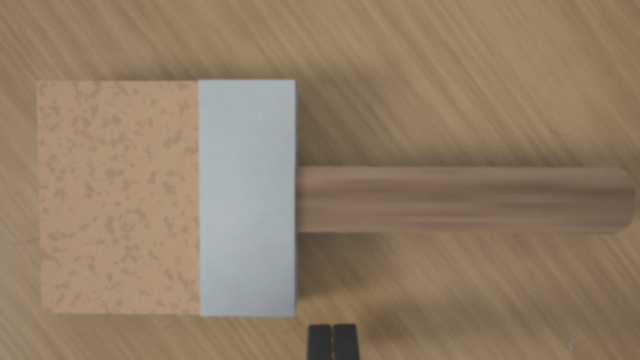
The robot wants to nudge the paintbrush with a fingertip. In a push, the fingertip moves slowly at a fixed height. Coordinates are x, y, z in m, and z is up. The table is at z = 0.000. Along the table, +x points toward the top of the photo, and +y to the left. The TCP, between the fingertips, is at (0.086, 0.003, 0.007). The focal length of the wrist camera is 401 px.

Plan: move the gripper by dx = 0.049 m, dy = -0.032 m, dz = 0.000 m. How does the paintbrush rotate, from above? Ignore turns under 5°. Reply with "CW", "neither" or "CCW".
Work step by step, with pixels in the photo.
The push goes from (332, 341) to (445, 172).
In the photo, it goes mostly up.
The center of mass is at (265, 197).
The push's line passes right of the center of mass.
Pushing up, right of the center of mass, turns it counterclockwise.
Answer: CCW

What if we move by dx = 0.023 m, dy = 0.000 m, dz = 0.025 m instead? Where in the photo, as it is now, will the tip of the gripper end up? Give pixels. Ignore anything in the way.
(334, 291)
